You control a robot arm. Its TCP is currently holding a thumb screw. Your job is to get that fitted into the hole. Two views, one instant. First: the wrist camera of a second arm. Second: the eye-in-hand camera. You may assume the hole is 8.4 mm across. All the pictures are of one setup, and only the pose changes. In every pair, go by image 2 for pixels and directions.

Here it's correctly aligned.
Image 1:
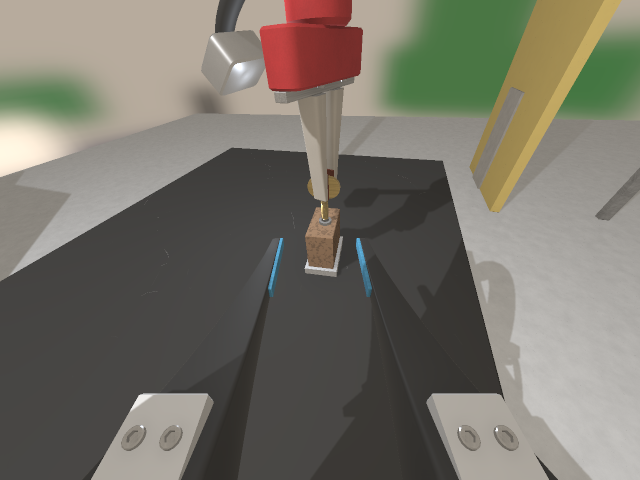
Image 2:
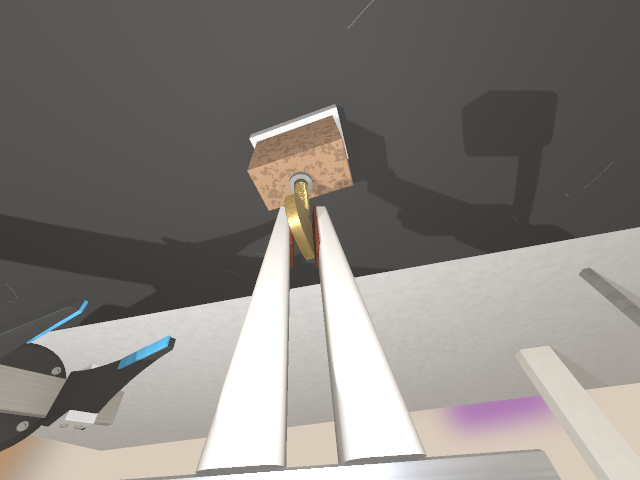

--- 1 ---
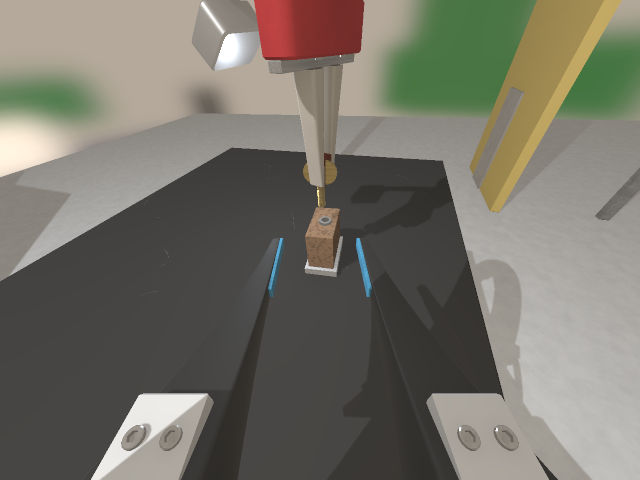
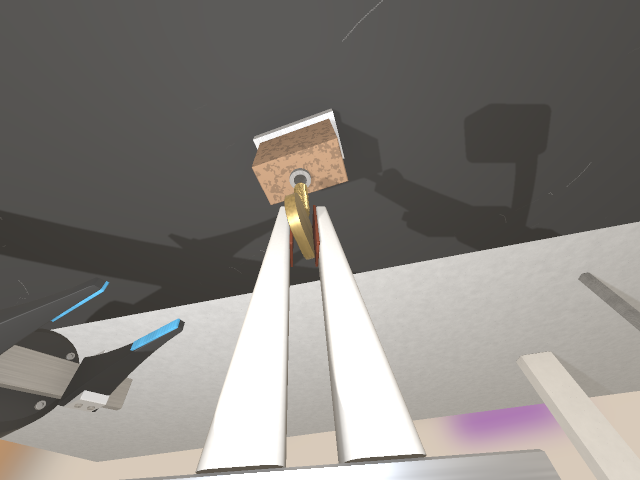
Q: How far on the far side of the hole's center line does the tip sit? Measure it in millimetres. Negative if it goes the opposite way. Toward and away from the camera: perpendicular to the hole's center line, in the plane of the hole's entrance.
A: -3

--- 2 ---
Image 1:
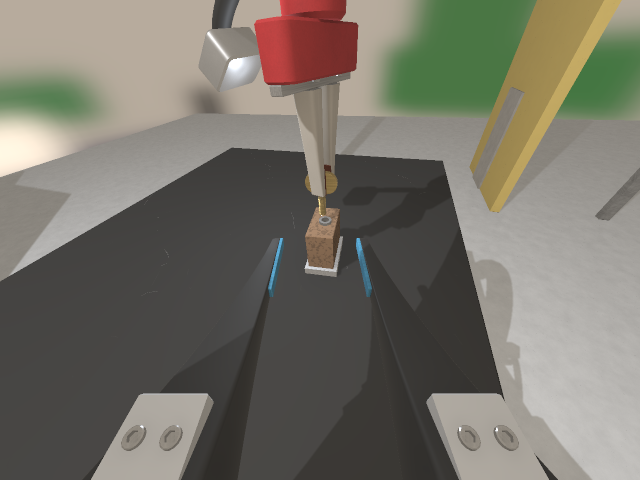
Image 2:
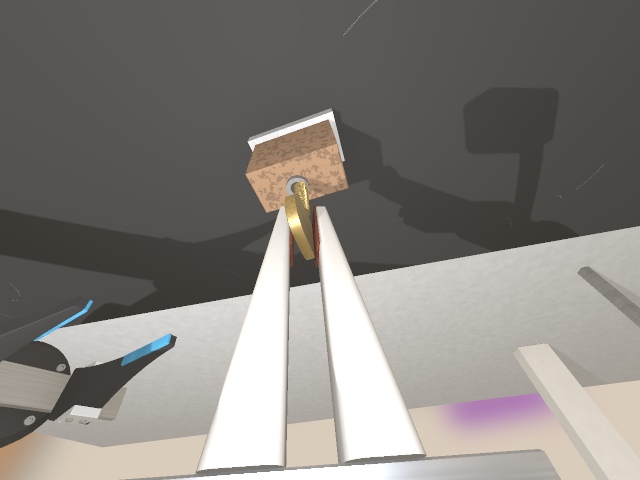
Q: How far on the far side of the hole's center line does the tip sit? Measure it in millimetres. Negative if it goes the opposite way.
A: -4

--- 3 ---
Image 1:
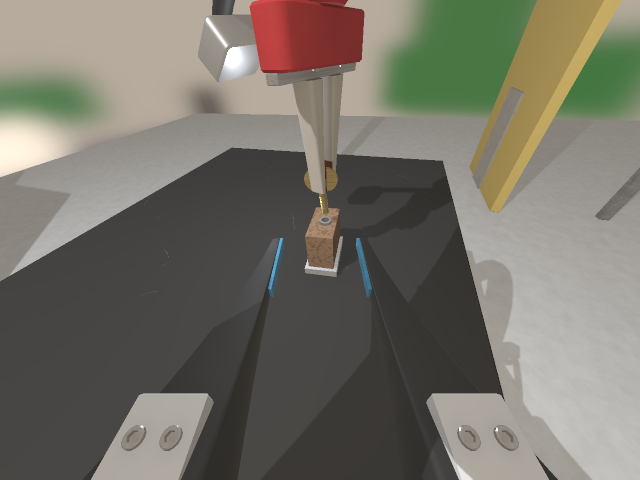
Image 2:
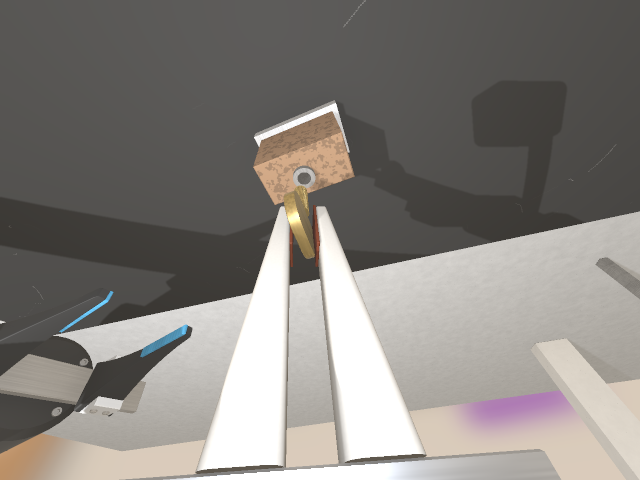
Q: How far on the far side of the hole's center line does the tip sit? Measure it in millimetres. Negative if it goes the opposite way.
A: 2
